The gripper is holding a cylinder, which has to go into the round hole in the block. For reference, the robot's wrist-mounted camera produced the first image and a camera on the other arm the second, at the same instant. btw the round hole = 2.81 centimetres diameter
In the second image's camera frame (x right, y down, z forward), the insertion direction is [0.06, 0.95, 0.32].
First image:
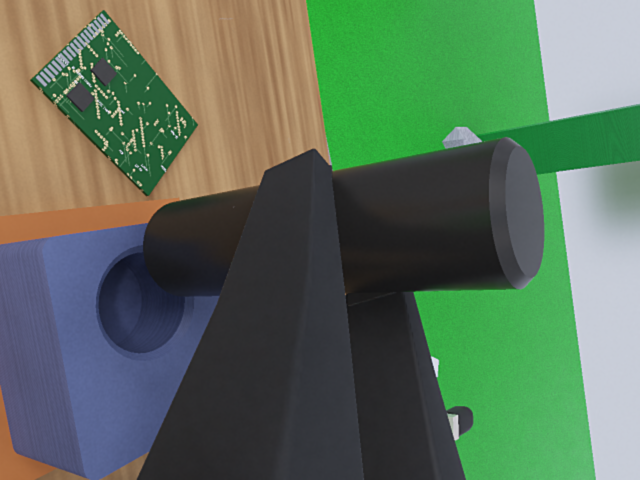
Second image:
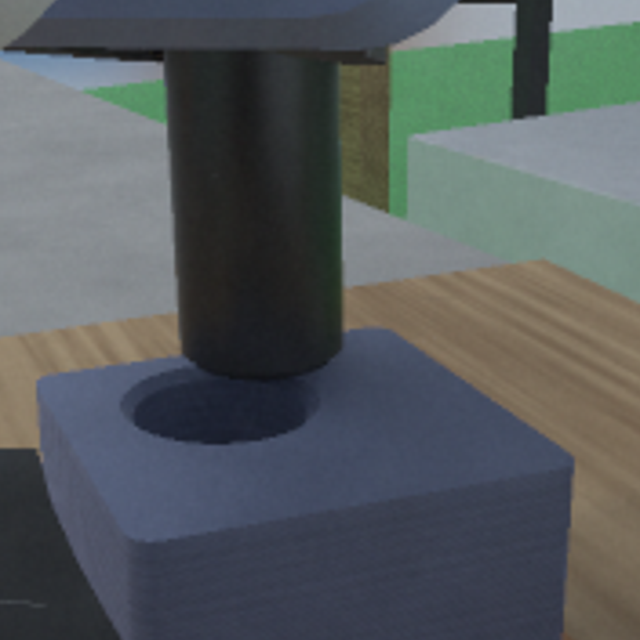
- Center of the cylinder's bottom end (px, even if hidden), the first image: (180,249)
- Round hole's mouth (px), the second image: (219,401)
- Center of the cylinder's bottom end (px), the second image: (261,354)
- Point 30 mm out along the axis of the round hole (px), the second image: (214,222)
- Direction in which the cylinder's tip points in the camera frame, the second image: [0.08, 0.95, 0.31]

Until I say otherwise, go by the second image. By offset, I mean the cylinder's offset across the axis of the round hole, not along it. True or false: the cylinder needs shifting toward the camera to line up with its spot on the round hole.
True

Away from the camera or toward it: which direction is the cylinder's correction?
Toward the camera.
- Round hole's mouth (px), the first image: (149,302)
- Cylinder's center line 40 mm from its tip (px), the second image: (253,125)
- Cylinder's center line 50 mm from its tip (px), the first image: (315,234)
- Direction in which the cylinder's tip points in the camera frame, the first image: [-0.80, 0.08, 0.60]

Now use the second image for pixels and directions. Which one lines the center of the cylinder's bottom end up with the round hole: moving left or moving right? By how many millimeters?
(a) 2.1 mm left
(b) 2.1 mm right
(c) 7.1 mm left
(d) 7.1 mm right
c

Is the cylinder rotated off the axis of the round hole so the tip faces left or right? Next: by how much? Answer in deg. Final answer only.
Right, 1°
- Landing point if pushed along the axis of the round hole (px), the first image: (176,249)
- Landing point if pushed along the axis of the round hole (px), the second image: (261,363)
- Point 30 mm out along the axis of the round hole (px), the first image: (225,301)

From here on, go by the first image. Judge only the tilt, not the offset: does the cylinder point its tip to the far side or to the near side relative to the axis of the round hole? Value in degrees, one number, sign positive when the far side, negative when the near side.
1

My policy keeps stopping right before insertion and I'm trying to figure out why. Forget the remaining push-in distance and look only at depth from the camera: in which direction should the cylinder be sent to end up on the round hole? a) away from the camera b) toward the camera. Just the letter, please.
b

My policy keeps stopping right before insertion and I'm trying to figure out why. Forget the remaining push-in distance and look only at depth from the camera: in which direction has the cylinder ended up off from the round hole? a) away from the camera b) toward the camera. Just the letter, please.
a
